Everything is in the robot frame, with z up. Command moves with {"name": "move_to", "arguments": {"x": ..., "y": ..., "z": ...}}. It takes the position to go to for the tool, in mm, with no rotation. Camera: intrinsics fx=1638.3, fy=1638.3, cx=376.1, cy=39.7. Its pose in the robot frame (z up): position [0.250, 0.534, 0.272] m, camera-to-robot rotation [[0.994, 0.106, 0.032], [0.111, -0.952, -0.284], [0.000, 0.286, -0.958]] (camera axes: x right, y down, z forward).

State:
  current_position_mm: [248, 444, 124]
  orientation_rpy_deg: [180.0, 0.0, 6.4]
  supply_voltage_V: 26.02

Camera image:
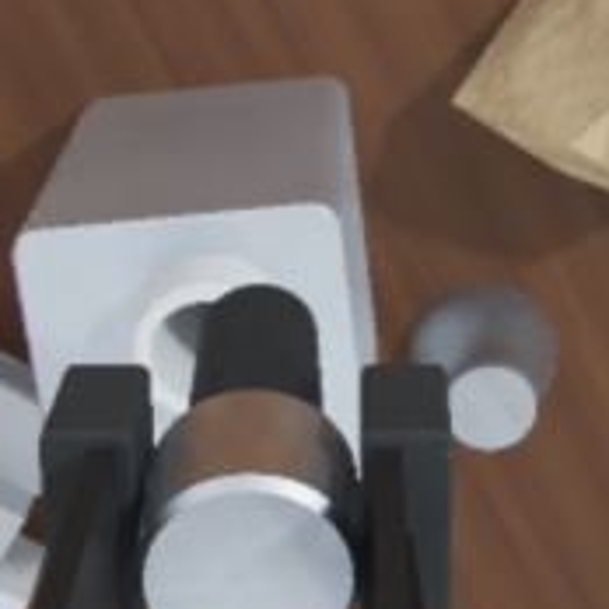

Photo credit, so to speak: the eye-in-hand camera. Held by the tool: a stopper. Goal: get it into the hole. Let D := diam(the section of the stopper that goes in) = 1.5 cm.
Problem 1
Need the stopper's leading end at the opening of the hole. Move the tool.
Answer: {"name": "move_to", "arguments": {"x": 241, "y": 426, "z": 95}}
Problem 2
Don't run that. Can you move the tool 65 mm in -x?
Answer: {"name": "move_to", "arguments": {"x": 183, "y": 444, "z": 124}}
